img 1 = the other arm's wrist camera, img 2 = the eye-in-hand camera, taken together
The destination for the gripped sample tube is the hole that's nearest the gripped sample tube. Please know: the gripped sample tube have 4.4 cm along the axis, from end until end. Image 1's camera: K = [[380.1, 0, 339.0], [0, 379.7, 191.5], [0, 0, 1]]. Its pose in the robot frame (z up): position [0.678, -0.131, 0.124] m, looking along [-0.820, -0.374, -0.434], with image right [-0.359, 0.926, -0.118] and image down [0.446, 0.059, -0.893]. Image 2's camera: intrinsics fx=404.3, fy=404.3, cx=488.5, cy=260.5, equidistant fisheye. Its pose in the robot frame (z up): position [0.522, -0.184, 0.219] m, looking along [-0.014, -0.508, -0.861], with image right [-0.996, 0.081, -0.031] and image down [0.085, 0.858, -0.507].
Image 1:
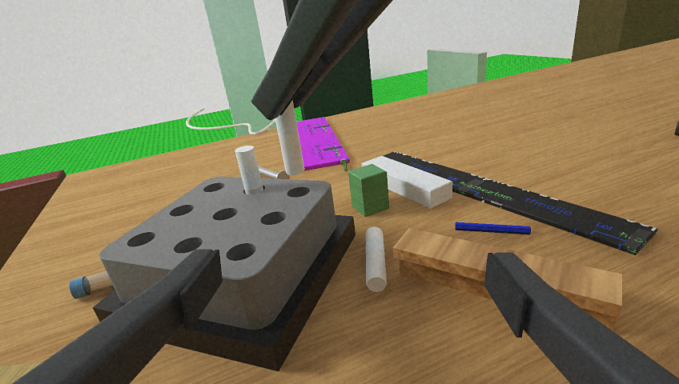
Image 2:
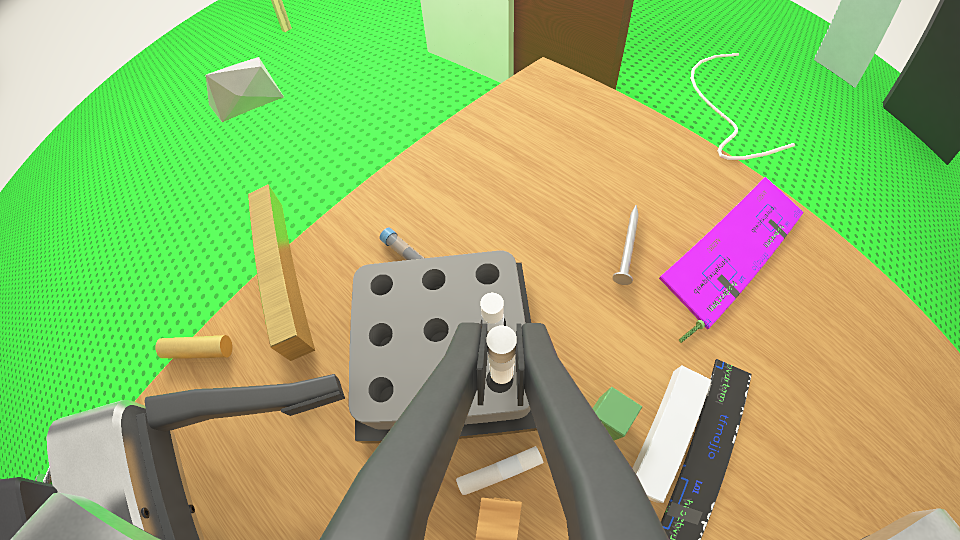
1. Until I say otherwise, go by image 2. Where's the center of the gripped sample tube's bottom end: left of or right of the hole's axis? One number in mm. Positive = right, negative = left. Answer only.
0.9
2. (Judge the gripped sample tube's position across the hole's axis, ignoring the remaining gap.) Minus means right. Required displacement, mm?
0.9 mm
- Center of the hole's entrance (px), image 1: (298, 192)
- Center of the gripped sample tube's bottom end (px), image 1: (295, 171)
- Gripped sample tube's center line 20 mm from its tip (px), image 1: (288, 135)
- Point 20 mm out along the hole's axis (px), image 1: (291, 157)
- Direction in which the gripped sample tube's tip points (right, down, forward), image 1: [0.12, 0.89, 0.43]
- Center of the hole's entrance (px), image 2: (499, 379)
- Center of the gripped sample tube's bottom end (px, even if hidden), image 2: (501, 373)
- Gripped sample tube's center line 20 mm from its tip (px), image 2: (501, 360)
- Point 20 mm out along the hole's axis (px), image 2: (499, 368)
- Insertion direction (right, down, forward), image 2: [0.03, 0.51, 0.86]
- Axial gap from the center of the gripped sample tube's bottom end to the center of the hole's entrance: 11.3 mm
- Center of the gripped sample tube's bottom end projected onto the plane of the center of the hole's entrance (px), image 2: (501, 379)
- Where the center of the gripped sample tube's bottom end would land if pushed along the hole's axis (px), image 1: (299, 191)
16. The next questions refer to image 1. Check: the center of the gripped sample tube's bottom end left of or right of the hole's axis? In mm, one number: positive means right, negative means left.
0.4
